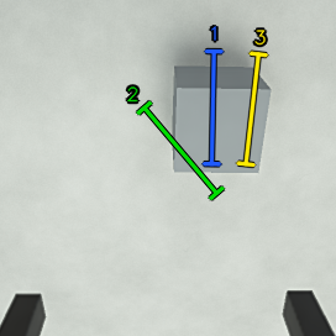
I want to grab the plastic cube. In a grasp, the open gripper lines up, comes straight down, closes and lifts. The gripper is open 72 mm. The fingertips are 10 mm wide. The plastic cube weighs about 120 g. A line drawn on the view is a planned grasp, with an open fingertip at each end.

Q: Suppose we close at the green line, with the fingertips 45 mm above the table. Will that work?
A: No.
